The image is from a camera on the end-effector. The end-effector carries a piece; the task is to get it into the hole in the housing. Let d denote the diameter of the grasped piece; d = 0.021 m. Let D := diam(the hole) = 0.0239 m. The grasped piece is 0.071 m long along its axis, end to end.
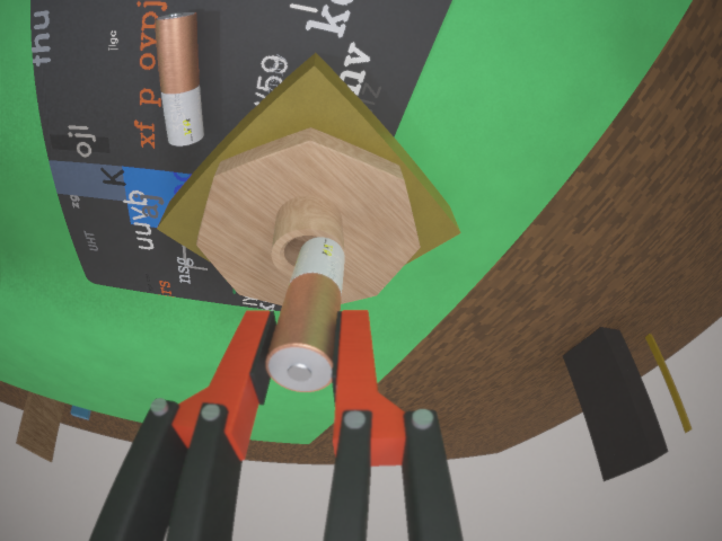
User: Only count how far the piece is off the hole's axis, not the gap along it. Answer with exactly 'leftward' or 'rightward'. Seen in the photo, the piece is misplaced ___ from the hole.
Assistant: rightward
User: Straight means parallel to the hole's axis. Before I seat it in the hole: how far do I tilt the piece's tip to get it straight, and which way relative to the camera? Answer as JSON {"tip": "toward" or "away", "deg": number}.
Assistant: {"tip": "toward", "deg": 17.9}
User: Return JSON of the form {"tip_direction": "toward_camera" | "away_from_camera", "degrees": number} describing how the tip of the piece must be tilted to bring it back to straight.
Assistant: {"tip_direction": "toward_camera", "degrees": 17.9}
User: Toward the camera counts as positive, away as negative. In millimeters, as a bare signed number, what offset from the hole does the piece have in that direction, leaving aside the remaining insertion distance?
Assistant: 7
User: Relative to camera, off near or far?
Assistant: Near
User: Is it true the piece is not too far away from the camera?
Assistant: Yes
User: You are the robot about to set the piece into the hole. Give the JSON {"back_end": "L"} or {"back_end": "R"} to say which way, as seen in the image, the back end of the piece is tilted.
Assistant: {"back_end": "L"}
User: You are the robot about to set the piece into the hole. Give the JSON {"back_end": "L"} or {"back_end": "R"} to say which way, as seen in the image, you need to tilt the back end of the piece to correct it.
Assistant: {"back_end": "R"}
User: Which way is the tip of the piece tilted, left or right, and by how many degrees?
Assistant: Right, 6.6 degrees
